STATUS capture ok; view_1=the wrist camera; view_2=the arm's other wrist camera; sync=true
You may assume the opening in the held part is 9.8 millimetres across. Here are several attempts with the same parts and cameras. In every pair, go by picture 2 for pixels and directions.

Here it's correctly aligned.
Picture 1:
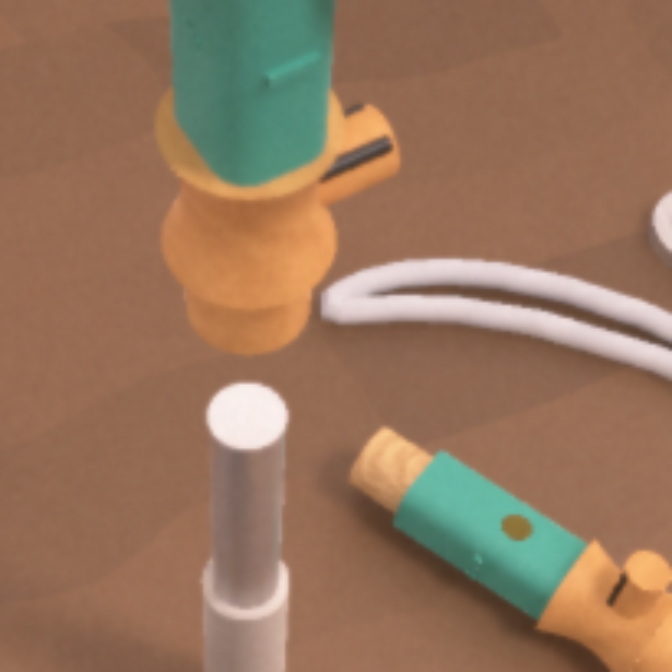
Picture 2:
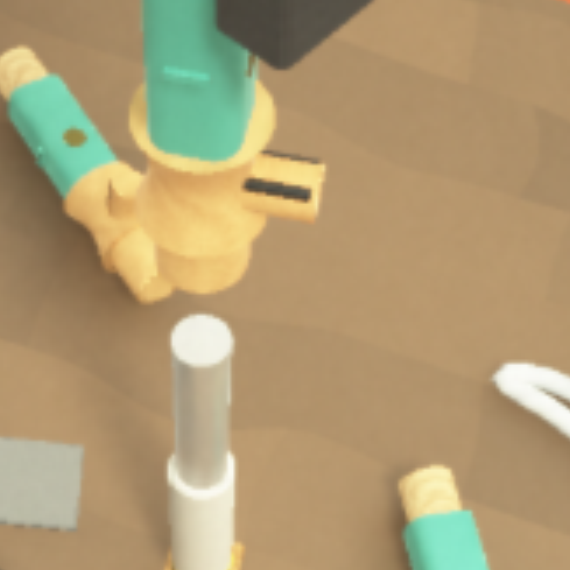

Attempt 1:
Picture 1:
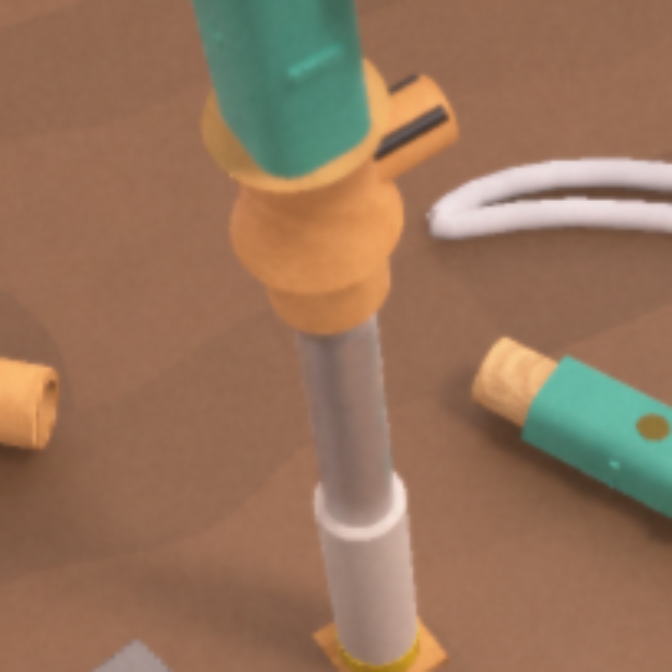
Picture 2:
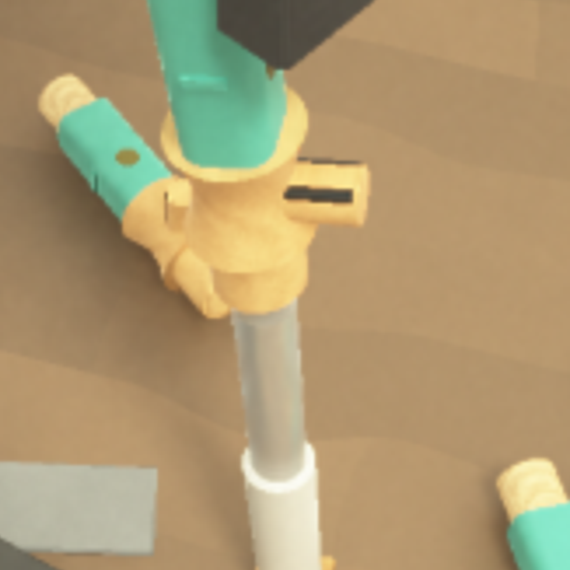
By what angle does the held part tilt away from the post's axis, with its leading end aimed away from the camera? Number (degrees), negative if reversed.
0
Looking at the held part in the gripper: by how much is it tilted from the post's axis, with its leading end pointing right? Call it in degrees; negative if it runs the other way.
+3
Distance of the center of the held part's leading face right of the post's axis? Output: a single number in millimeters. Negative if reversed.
-0.1
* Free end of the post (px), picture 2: (263, 300)
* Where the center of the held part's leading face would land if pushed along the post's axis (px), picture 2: (262, 300)

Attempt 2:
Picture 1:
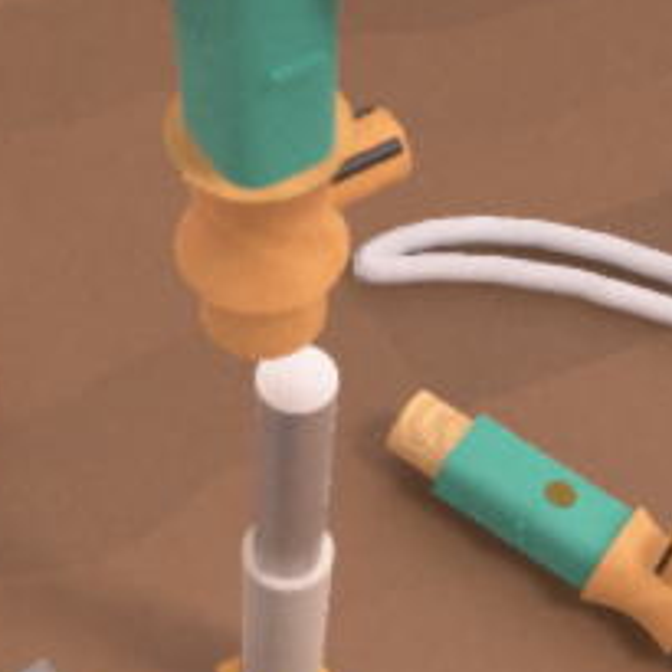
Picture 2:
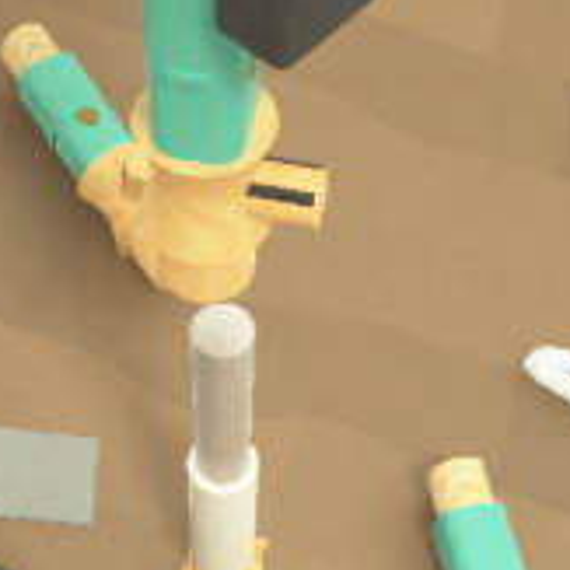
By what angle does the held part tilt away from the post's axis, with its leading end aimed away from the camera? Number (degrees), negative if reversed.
-3
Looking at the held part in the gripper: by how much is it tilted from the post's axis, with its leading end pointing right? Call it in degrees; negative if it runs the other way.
0
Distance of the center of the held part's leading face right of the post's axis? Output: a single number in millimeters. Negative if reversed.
-2.2
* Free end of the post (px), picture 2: (222, 330)
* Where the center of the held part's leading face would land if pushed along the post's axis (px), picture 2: (207, 311)

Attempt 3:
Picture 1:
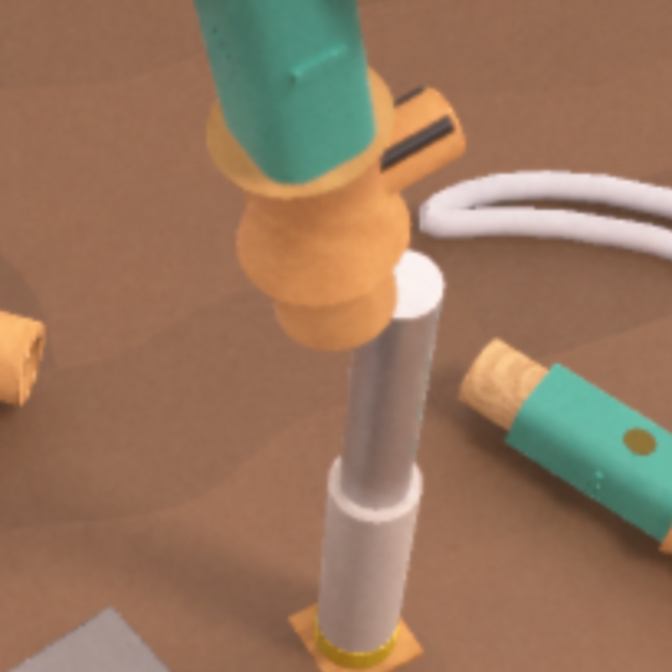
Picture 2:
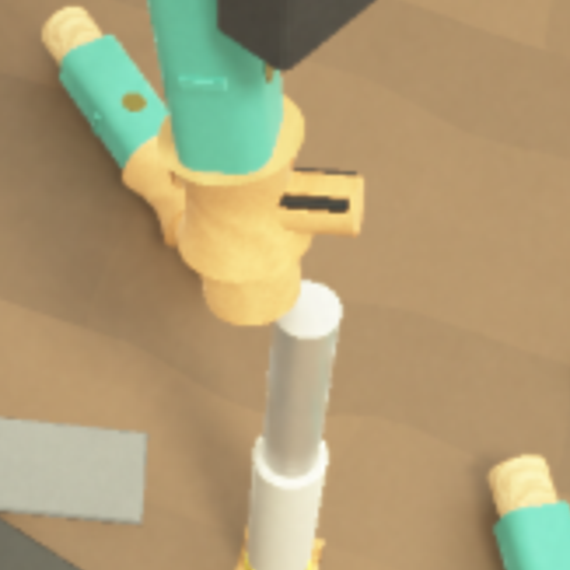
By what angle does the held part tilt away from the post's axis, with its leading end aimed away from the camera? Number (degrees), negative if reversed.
-6
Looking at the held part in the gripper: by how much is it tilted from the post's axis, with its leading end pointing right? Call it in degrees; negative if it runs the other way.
+8
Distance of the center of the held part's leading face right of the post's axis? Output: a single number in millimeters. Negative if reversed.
-7.7
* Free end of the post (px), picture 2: (307, 309)
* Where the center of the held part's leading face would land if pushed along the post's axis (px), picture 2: (252, 294)

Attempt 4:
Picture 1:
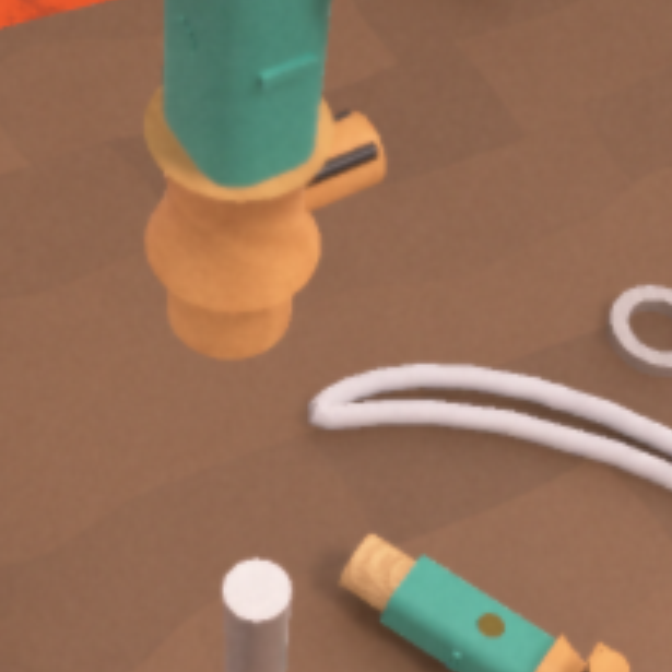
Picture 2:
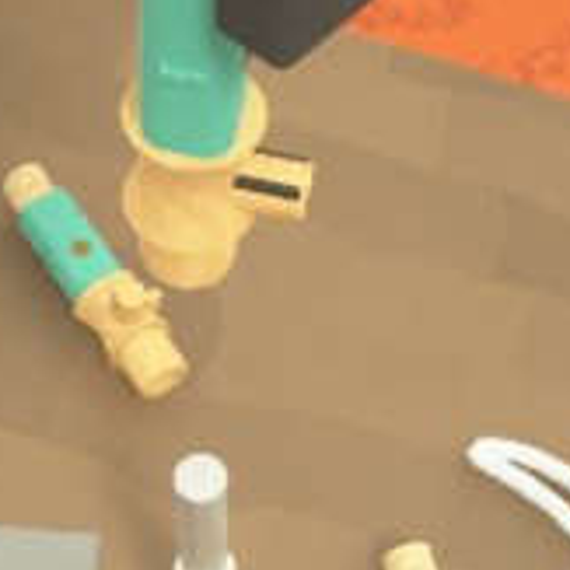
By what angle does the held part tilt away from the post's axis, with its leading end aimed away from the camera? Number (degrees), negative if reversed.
0
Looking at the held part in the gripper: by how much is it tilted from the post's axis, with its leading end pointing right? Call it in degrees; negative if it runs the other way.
-3
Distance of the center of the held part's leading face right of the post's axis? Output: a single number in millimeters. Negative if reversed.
-0.3
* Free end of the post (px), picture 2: (200, 477)
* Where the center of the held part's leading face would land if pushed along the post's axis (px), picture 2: (197, 453)
